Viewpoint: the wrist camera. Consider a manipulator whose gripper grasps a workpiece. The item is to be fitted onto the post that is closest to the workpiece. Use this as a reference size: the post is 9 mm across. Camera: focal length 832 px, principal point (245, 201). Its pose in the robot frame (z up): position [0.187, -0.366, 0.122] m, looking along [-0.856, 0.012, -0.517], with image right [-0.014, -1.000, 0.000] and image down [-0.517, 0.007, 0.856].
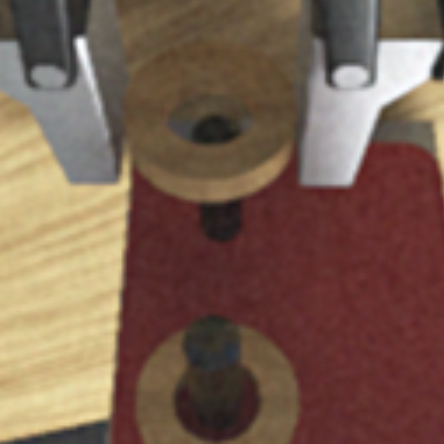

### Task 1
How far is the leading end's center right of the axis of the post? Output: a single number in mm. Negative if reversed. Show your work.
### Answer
Leading end at (211, 129), post at (216, 127)
Gap along the axis ≈ 0.2 mm
Pushed straight on, it lands at (211, 130)
Its miss has a component of 5.3 px left
Scale that way ≈ 5.73 px/mm
Offset = 5.3 / 5.73 = 0.9 mm
Answer: -0.9

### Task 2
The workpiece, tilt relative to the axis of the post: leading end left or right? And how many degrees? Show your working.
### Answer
Leading end at (211, 129)
10 mm back along its center line: (209, 93)
If it were straight, that would be at (208, 93)
The difference has a component of 0.2 px right
At about 6.11 px/mm, that's 0.2 / 6.11 = 0.0 mm
Its rear end leans asin(0.0 / 10) = 0° that way
Answer: 0 degrees

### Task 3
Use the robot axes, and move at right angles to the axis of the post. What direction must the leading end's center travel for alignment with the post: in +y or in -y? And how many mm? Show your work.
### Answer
Move right ≈ 0.9 mm, along [-0.01, -1.00, -0.06]
Move away from the camera ≈ 0.7 mm, along [0.00, 0.06, -1.00]
y: 0.9 × -1.0 + 0.7 × 0.06 = -0.9 mm
Answer: -y, 0.9 mm

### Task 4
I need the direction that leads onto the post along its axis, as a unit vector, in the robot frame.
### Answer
[-1.00, 0.01, 0.00]

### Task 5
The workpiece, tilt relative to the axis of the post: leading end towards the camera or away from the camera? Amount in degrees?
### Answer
0 degrees

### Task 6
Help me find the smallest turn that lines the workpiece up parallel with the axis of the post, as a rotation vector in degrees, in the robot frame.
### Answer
[0, 0, 0]
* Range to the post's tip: 14.6 cm
